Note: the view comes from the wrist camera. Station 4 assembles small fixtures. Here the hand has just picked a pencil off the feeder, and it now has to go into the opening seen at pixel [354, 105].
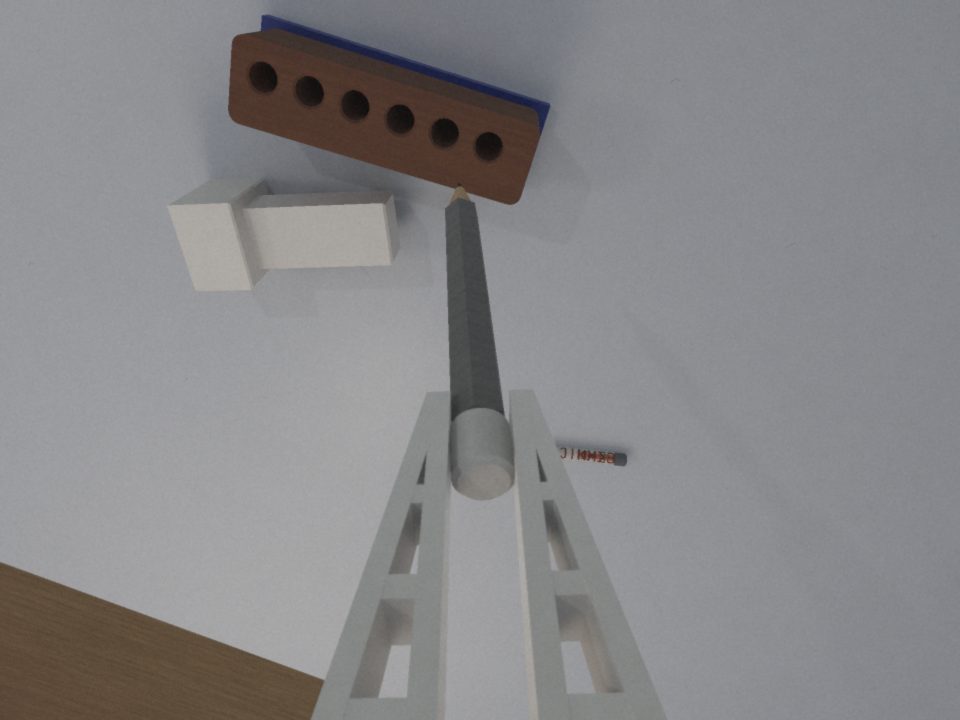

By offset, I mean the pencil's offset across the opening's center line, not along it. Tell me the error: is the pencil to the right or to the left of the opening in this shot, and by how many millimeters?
To the right, 52 millimeters
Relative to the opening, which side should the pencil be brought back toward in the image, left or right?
Left
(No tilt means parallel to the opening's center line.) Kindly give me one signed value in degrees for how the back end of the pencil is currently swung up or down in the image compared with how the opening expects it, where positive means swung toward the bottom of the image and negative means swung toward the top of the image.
+5.0°
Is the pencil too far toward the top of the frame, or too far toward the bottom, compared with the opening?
Too far toward the bottom
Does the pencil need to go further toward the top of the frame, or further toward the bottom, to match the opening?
Further toward the top
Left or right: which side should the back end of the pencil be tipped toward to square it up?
Left
